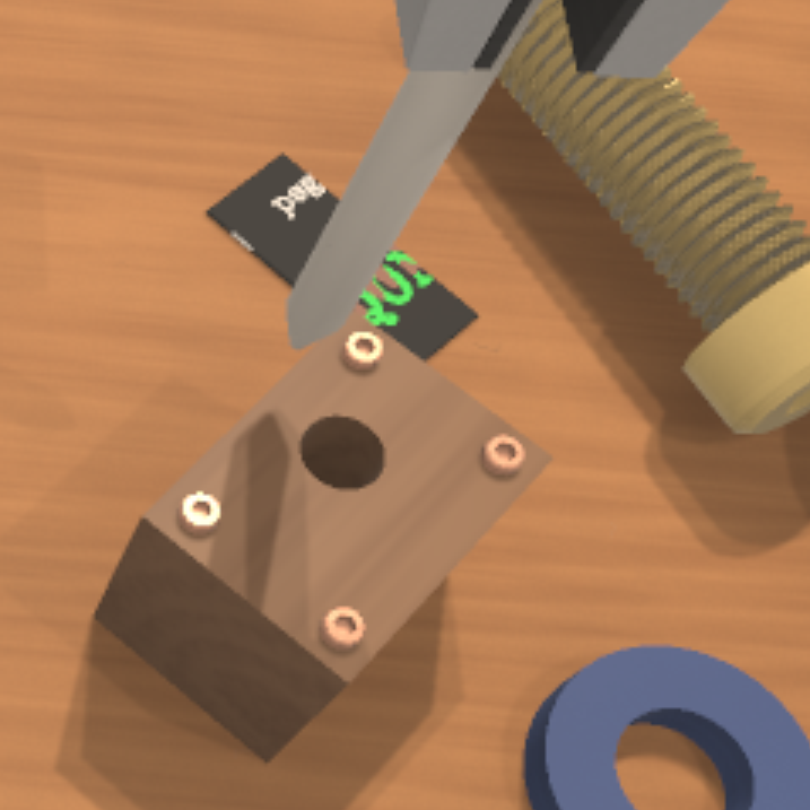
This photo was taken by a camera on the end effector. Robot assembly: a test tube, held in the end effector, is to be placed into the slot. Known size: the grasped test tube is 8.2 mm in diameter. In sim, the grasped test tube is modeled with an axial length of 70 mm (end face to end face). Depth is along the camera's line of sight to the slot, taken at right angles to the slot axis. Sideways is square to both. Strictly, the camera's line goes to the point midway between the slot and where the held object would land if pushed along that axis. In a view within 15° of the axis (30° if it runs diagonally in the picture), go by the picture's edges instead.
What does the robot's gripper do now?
Move the test tube 13.3 mm right and 5.4 mm towards the camera. Then slide it straight in.
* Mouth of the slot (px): (342, 452)
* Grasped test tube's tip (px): (296, 343)
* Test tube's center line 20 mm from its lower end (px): (353, 245)
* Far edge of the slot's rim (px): (361, 422)
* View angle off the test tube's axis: 40°
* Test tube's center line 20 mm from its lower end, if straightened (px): (353, 245)
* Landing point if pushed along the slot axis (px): (276, 379)
